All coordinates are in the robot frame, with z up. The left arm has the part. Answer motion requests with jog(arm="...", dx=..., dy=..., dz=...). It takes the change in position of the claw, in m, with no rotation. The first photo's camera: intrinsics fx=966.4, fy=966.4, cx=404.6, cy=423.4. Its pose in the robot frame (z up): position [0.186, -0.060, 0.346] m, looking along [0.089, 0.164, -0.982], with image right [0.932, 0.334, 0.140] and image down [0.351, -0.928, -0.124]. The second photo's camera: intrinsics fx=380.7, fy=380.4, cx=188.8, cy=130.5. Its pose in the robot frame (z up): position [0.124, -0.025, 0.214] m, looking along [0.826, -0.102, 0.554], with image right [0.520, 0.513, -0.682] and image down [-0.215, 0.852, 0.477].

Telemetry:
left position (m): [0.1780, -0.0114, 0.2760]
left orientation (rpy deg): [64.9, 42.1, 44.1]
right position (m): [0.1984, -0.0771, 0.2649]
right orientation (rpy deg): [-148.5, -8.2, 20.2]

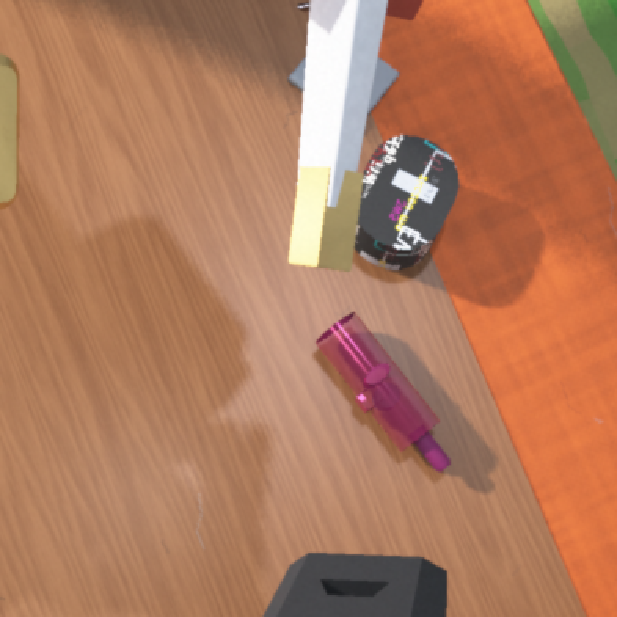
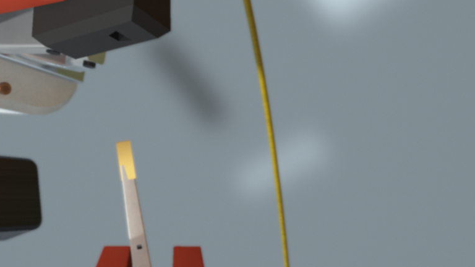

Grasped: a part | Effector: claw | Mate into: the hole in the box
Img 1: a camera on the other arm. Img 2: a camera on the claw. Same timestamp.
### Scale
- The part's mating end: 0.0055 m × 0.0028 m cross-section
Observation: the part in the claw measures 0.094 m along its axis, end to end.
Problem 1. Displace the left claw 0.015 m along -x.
jog(arm="left", dx=-0.0150, dy=0.0000, dz=0.0000)
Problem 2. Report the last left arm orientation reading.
[64.9, 42.1, 44.1]
